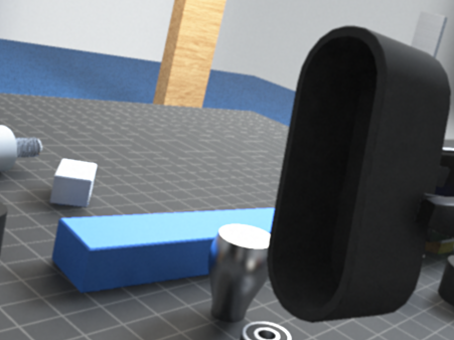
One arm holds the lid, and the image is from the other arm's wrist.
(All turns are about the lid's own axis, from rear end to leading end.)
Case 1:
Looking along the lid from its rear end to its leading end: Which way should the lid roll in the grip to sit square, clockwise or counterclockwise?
Counterclockwise

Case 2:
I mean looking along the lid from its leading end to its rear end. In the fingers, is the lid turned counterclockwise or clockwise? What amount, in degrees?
Counterclockwise, 14.3 deg

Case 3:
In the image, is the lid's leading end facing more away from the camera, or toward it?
Toward
